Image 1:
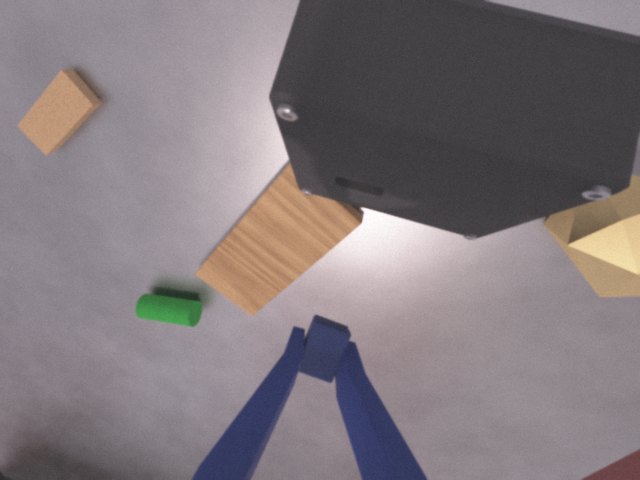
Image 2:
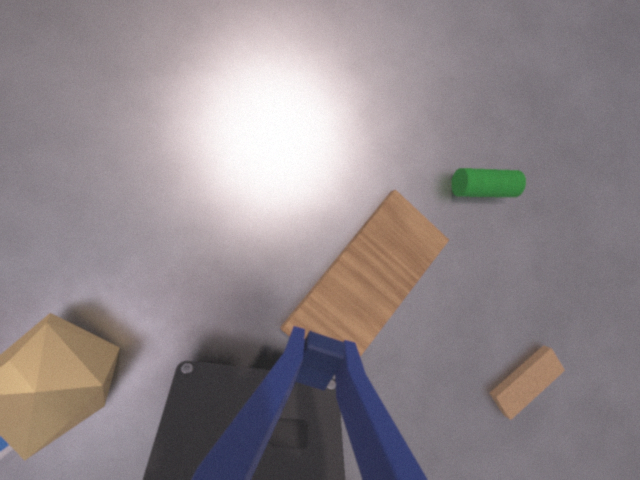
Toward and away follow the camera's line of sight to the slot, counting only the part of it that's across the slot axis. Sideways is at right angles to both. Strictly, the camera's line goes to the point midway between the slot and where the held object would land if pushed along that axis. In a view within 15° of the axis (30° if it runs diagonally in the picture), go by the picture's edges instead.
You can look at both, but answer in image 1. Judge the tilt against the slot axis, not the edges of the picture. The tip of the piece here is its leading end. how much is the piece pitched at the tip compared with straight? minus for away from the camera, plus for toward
+9°
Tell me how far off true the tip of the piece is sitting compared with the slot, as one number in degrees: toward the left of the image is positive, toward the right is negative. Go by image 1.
-6°
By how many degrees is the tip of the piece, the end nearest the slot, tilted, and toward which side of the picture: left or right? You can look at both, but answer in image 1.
6° to the right
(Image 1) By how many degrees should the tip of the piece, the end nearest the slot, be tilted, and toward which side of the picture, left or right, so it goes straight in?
6° to the left
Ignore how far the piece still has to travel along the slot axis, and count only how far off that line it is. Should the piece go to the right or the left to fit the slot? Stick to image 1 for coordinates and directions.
It should go to the left.
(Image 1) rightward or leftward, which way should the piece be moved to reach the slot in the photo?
leftward
